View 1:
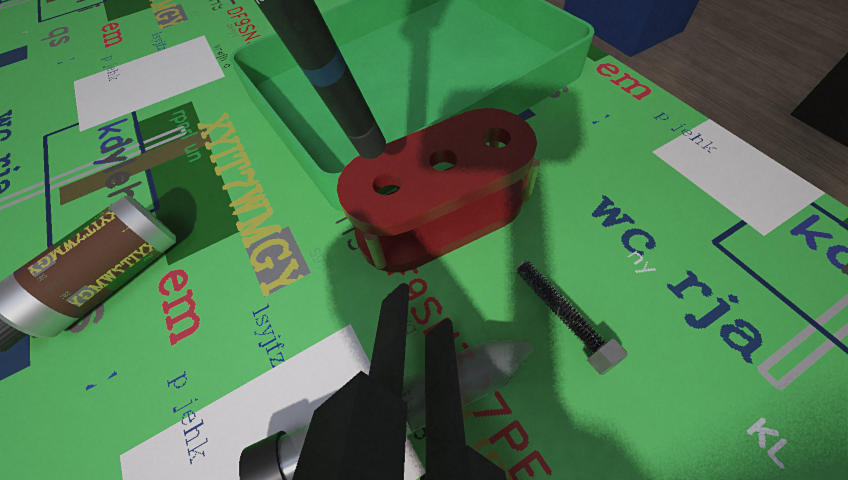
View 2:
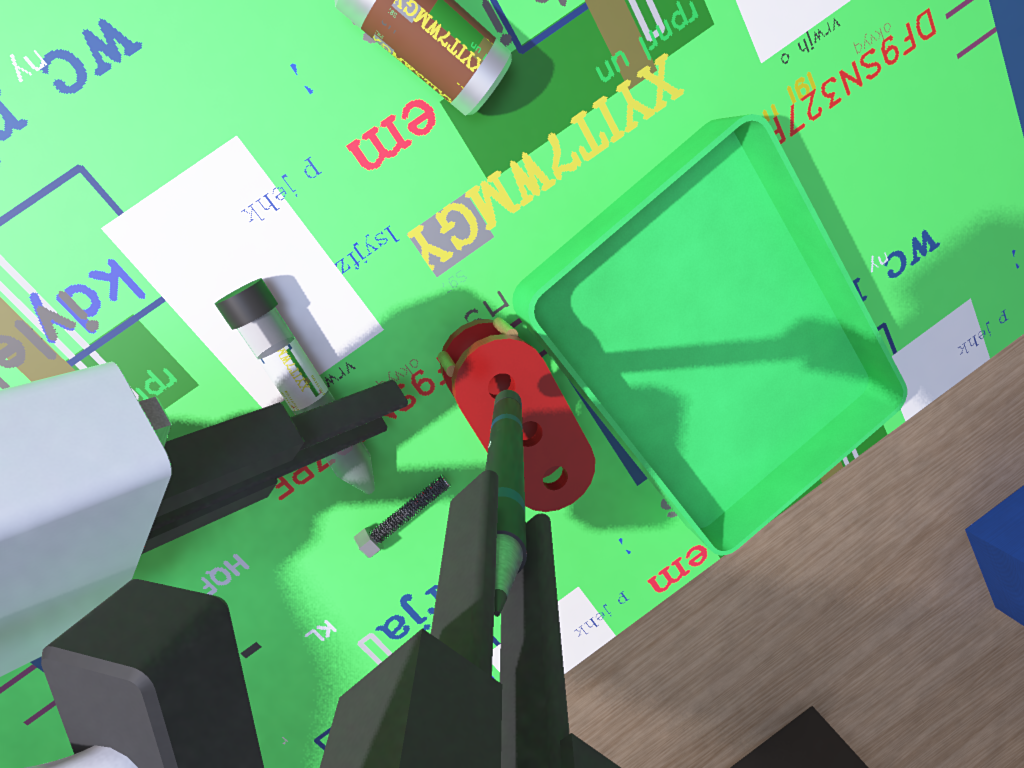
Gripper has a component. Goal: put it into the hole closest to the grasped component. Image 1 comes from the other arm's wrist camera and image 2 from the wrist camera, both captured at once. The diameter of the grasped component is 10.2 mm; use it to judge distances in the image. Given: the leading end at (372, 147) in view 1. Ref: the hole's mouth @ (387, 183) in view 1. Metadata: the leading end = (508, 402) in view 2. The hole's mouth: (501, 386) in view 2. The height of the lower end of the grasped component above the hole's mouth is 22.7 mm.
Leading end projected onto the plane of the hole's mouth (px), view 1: (383, 189)
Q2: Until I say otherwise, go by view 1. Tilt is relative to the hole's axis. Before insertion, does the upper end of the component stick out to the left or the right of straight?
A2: left
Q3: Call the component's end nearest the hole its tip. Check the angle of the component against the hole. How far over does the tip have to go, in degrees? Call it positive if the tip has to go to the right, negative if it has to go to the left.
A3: -10°
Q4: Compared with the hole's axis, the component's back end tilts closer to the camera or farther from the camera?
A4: Closer
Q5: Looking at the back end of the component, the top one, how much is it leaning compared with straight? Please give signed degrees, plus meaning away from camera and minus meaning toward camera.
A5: -13°
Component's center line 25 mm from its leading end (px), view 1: (344, 100)
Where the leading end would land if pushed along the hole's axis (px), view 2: (494, 384)
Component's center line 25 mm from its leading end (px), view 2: (507, 419)
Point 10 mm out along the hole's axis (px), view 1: (383, 166)
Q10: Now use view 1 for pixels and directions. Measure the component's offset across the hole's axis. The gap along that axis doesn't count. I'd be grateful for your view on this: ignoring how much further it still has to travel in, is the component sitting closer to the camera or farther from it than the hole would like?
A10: closer
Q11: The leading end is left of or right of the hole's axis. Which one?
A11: Left
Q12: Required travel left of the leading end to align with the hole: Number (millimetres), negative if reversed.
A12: -2
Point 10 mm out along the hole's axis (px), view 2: (507, 394)
